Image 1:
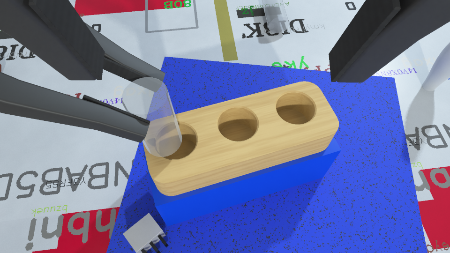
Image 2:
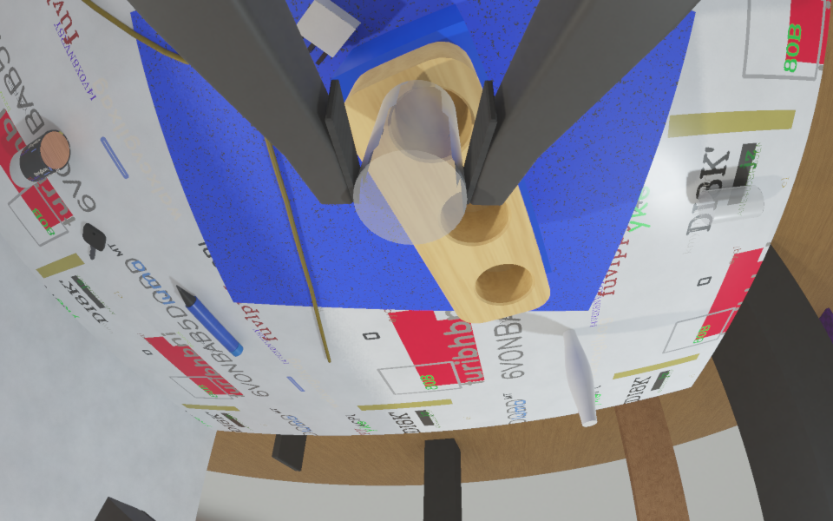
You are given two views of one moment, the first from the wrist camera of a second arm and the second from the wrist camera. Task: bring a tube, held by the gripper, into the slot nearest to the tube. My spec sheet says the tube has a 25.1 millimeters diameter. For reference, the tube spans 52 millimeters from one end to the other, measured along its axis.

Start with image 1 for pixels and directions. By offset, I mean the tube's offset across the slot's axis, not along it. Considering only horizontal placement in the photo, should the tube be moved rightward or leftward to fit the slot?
It should be moved rightward.
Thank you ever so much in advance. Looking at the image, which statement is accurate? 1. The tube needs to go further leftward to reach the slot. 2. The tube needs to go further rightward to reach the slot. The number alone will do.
2
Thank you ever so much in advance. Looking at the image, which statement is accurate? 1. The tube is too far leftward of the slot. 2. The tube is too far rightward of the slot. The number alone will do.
1
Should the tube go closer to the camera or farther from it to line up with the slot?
Farther
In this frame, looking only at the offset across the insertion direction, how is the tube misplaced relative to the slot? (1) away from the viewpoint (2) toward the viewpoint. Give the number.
2
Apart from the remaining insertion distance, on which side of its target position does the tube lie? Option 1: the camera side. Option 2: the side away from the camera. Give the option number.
1
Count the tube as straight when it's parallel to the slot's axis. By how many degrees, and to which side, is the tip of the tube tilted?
2° to the right
